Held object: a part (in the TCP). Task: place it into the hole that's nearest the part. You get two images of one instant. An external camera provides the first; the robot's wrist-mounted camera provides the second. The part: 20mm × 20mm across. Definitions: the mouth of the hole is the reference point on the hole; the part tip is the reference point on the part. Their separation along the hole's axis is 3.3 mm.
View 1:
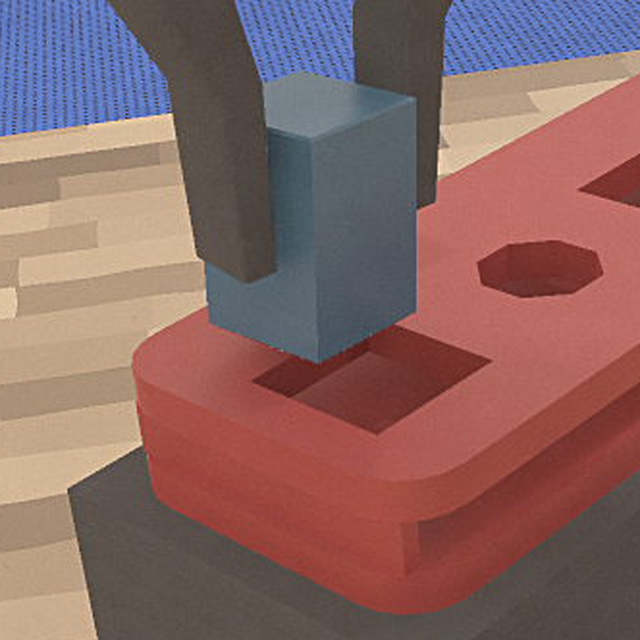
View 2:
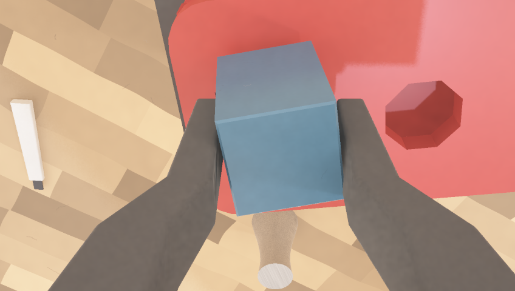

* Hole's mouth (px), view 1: (371, 370)
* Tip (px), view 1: (312, 319)
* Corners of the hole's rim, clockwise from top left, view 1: (249, 381), (365, 313), (493, 360), (377, 435)
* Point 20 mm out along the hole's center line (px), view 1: (360, 232)
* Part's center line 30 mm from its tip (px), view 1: (304, 103)
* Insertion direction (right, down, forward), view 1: [0.10, 0.82, 0.57]
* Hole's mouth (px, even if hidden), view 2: (269, 131)
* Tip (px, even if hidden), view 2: (270, 90)
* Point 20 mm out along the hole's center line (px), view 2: (269, 178)
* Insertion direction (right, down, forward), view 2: [0.02, -0.52, 0.85]
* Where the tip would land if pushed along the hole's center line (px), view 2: (270, 84)
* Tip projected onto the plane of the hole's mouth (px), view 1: (314, 341)

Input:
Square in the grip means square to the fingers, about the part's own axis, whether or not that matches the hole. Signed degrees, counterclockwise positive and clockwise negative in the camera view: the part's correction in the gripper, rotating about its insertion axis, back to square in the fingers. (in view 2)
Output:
-9°

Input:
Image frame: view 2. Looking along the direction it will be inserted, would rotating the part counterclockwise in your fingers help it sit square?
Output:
No

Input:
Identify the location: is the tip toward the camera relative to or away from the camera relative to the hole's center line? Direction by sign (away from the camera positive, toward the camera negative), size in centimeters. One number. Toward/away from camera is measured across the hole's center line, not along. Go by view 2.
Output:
-1.19

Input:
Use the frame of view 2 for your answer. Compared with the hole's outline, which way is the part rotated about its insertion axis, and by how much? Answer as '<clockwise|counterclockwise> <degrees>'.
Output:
counterclockwise 2

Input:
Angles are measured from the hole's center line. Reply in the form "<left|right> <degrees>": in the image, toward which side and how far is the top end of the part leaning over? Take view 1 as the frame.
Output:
right 3

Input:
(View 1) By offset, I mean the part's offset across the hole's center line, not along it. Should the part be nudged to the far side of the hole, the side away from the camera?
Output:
No

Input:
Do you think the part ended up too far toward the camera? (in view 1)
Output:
No
